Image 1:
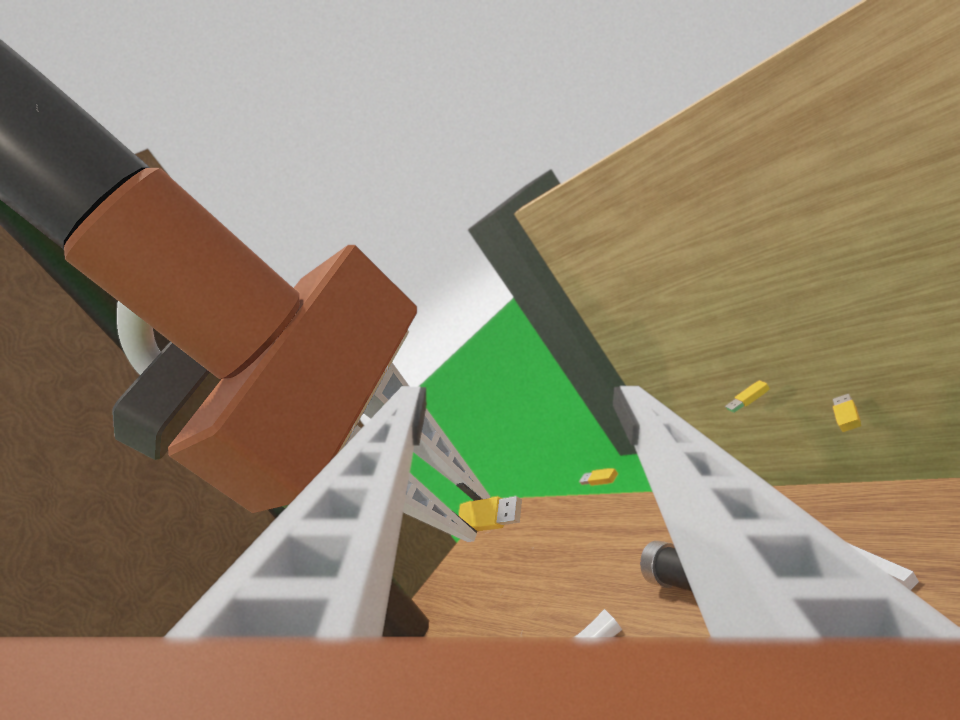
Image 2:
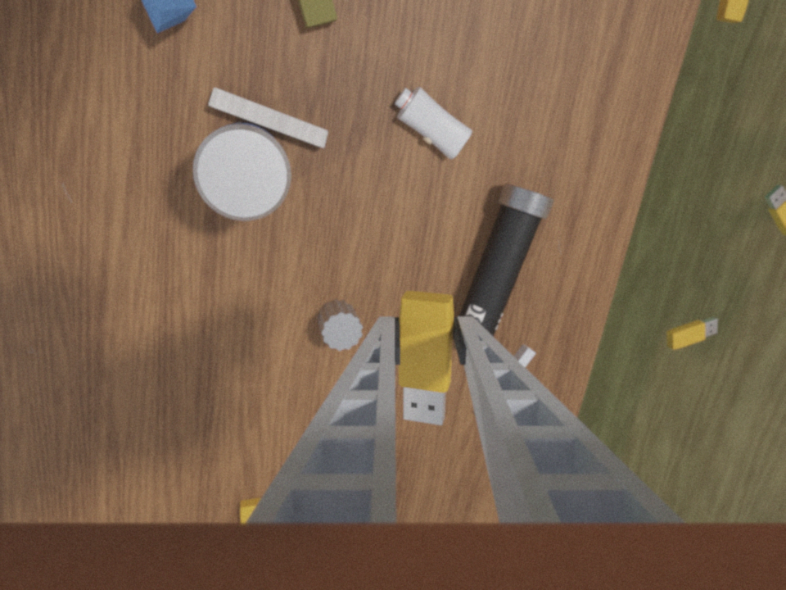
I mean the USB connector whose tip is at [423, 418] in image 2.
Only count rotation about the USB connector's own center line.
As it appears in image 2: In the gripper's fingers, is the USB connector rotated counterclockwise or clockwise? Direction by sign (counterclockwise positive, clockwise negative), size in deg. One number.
-15
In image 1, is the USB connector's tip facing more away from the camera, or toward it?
Toward
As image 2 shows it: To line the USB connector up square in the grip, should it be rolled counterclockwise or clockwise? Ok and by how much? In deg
Counterclockwise, 15°
